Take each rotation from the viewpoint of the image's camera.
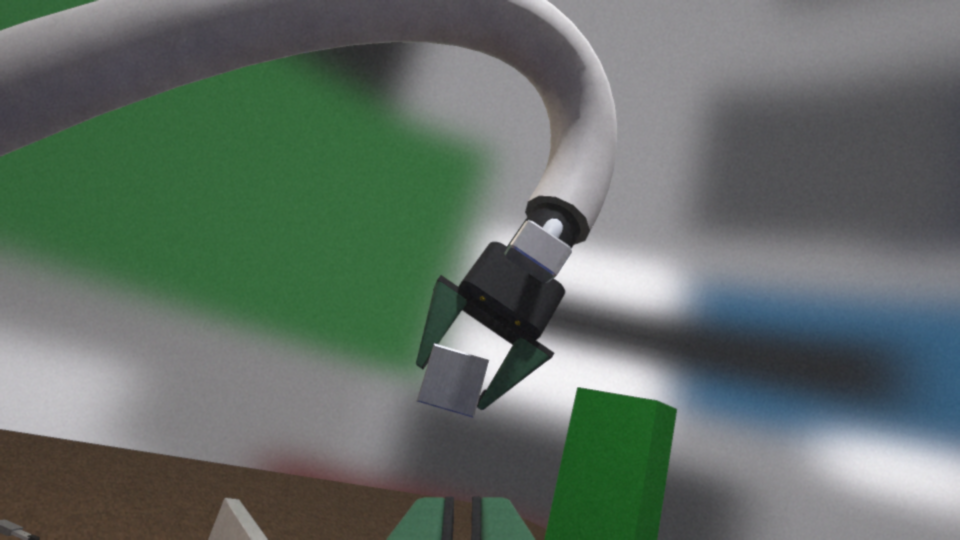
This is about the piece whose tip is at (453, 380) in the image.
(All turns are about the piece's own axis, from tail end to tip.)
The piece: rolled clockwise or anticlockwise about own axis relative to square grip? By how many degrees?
18° anticlockwise
